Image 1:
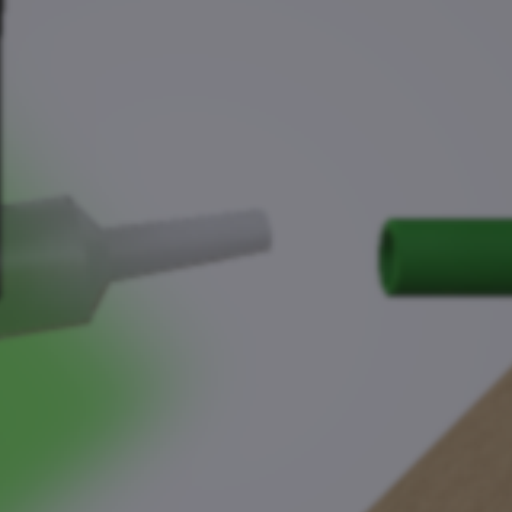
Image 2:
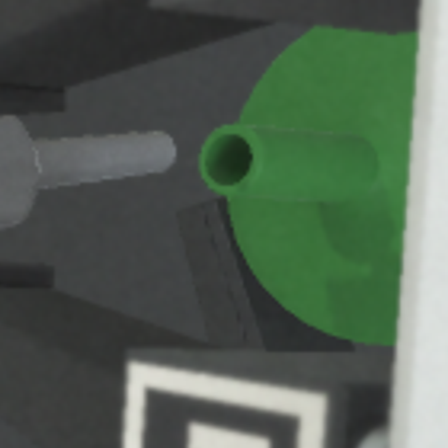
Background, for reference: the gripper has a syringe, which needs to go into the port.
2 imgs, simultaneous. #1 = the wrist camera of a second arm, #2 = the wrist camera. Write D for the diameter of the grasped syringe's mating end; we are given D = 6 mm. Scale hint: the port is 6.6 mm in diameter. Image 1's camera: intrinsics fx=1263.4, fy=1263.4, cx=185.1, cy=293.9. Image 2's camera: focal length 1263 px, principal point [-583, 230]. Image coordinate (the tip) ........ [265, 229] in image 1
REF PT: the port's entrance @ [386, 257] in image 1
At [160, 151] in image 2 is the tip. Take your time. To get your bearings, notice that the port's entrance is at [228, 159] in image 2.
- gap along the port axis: 14 mm
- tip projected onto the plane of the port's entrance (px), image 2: [250, 157]
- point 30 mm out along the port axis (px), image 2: [31, 145]
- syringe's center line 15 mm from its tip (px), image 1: [133, 250]
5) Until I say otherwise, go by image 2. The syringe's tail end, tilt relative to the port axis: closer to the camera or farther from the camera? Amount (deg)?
6° farther
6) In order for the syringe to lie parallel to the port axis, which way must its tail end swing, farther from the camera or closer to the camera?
closer
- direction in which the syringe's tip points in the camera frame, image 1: [0.97, -0.16, 0.20]
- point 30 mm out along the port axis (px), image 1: [120, 256]
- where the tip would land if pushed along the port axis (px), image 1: [388, 230]
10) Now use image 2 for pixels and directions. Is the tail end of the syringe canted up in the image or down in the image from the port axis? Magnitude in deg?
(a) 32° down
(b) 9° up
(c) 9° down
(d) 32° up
c
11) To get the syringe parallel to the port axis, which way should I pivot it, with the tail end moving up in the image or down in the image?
up
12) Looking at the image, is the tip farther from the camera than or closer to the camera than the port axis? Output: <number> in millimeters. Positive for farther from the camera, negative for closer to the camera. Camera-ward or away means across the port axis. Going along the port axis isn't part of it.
-3
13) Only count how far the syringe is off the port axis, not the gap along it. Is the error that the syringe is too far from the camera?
No
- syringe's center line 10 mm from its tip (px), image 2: [85, 159]
